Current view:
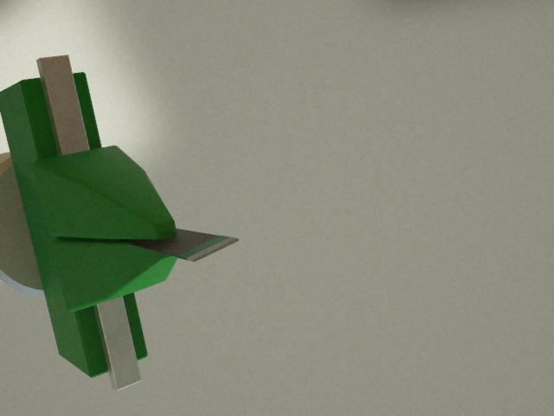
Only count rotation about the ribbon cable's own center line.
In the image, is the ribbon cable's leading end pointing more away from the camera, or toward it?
Toward

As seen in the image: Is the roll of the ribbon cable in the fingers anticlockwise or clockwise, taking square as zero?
Anticlockwise

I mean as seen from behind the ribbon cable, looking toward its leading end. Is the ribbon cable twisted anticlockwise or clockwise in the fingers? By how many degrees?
8.2° clockwise

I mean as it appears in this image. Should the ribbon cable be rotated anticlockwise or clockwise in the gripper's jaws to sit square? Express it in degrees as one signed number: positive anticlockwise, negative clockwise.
-8.2
